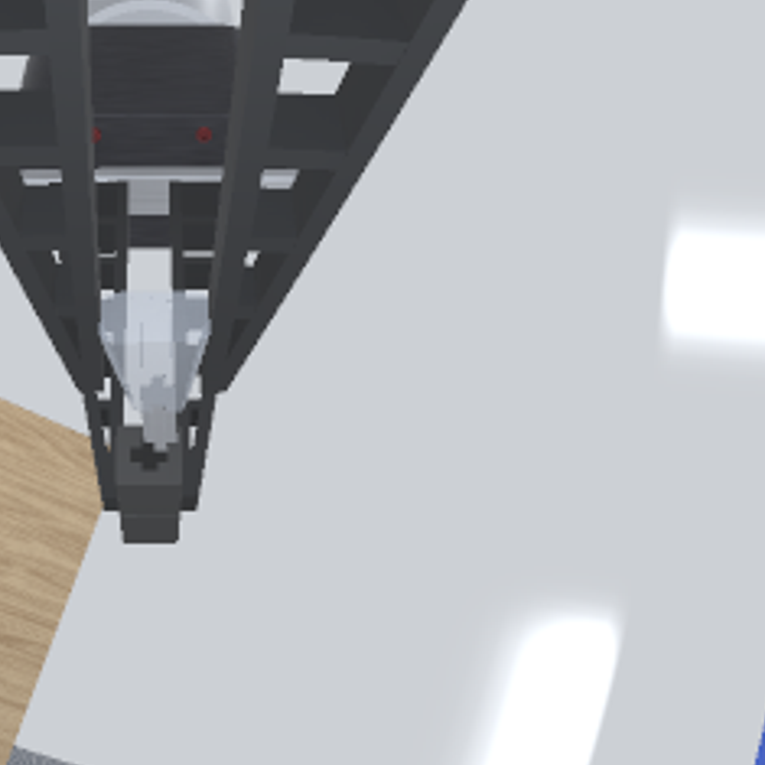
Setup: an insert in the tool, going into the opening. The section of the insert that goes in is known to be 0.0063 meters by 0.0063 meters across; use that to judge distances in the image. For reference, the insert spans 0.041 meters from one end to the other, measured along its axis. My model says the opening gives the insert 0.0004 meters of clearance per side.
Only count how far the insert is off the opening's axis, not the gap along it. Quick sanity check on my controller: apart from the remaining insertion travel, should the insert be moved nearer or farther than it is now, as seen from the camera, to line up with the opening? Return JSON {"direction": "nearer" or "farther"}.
{"direction": "nearer"}
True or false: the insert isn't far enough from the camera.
False
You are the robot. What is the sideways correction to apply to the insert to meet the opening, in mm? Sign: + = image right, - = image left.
-2 mm
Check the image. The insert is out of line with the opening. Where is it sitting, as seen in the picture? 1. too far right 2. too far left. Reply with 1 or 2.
1
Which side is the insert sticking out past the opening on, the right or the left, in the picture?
right
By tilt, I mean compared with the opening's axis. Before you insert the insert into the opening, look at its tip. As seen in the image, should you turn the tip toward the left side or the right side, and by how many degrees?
The left side, 2 degrees
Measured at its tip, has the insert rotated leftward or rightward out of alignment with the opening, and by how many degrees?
Rightward, 2°
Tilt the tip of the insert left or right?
Left
